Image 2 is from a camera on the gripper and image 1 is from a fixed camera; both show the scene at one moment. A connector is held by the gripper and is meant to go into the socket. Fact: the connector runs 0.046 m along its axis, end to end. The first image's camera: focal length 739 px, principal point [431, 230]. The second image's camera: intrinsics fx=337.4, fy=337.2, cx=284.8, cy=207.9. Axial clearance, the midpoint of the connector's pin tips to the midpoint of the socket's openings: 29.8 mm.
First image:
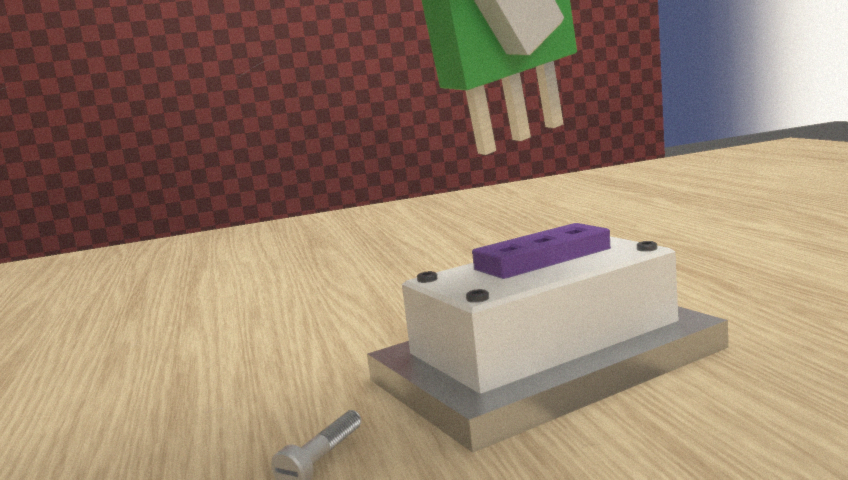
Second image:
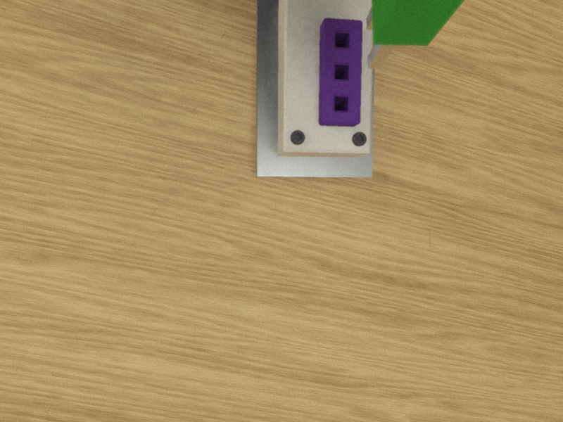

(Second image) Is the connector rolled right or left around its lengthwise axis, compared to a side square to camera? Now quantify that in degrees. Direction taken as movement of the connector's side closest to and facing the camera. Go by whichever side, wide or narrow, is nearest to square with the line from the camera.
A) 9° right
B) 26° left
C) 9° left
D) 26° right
D
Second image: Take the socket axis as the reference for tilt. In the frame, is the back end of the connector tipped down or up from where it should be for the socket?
up
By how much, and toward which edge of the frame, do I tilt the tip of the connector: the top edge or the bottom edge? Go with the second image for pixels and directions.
10° toward the top edge
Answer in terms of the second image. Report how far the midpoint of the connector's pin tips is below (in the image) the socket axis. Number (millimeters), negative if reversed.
-4.1
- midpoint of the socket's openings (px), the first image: [541, 238]
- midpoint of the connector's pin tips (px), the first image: [521, 138]
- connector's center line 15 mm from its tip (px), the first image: [512, 85]
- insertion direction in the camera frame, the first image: [0.11, 0.97, 0.21]
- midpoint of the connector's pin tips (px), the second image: [372, 24]
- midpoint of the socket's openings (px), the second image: [342, 71]
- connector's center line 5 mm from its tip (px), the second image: [377, 12]
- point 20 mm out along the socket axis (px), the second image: [360, 51]
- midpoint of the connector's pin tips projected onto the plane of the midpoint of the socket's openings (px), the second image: [342, 60]
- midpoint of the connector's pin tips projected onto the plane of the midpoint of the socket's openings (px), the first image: [530, 241]
